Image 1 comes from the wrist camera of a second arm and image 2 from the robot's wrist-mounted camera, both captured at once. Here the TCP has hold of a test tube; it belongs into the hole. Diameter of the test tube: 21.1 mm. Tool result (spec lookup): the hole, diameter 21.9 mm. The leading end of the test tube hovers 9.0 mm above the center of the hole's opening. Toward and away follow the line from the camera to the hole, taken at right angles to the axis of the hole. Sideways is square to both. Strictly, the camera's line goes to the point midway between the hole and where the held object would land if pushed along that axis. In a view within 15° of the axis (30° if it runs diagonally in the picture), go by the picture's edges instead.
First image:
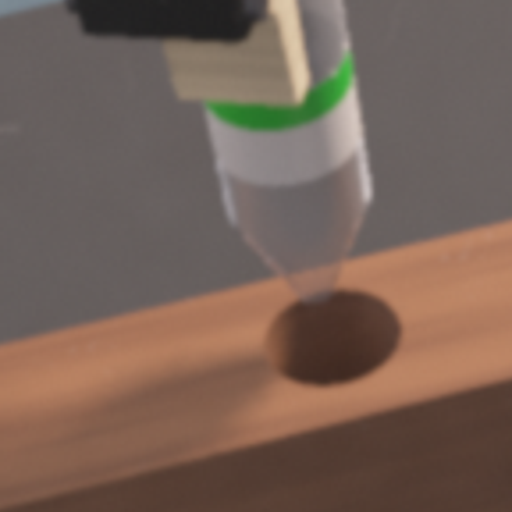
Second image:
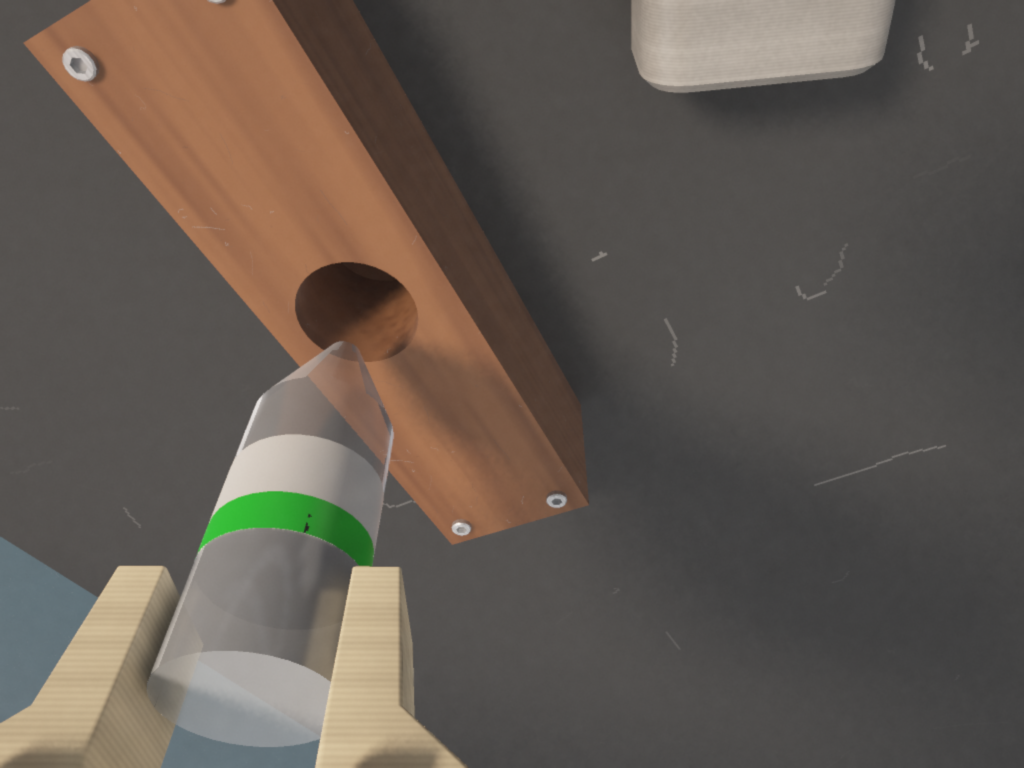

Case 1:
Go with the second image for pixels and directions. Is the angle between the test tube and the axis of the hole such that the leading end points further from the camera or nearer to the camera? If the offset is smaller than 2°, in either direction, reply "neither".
neither

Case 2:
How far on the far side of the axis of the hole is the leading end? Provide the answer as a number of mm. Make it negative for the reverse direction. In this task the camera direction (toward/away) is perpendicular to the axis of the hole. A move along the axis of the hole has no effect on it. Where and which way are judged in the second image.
1.8

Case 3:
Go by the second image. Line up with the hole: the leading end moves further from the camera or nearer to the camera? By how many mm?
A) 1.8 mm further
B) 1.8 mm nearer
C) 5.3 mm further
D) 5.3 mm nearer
B
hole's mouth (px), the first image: (332, 336)
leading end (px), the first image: (315, 290)
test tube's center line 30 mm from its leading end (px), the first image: (288, 141)
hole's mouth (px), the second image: (356, 314)
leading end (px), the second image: (344, 353)
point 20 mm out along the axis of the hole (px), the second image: (335, 388)
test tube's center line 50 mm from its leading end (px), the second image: (274, 609)
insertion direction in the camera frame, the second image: [0.01, -0.66, 0.75]
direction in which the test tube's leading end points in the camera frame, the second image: [0.00, -0.64, 0.76]
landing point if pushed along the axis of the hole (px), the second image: (353, 322)
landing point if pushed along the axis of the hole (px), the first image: (323, 332)

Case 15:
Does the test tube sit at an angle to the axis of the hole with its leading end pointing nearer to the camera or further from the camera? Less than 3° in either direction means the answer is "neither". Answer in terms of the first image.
neither
